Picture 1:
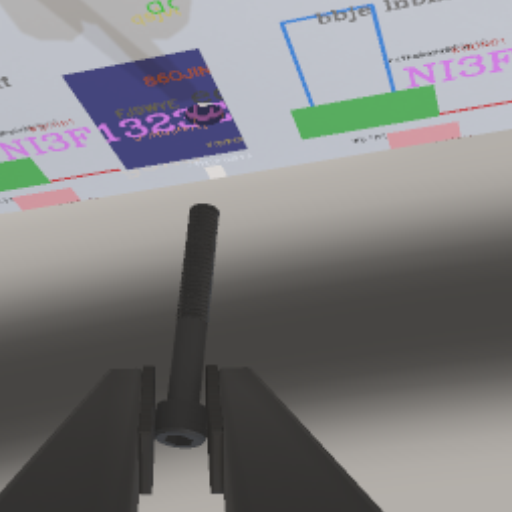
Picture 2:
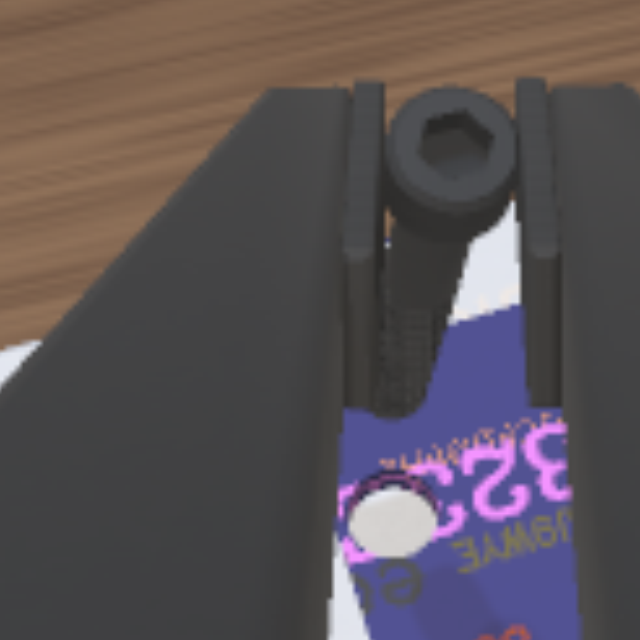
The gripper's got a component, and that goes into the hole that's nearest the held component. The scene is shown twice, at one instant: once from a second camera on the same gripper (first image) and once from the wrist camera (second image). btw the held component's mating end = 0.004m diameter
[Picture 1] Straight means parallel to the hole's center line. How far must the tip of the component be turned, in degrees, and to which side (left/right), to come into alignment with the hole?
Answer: 7 degrees, left

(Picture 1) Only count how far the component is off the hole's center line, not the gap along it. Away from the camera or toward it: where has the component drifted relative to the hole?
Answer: Away from it
